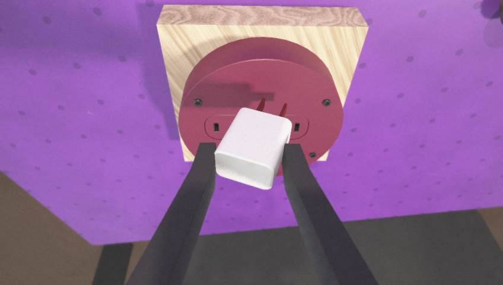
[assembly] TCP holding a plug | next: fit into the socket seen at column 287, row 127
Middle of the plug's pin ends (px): (274, 104)
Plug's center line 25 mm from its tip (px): (260, 133)
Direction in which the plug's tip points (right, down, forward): [0.33, -0.67, 0.66]
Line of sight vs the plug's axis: 40°
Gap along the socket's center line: 6.8 mm
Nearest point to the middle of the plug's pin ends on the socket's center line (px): (288, 135)
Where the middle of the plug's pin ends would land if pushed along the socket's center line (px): (273, 97)

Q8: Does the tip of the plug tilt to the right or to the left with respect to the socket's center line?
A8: Right

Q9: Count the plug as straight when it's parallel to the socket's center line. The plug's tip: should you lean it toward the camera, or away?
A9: toward

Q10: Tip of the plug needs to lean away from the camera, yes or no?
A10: No

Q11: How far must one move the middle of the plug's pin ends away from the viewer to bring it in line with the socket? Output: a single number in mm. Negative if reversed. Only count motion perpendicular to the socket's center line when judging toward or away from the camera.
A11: 26.4

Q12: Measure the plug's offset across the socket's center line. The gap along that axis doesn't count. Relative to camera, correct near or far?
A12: Far

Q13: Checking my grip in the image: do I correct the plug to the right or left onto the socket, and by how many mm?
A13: Right, 5.5 mm

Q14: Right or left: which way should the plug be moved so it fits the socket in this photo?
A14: right
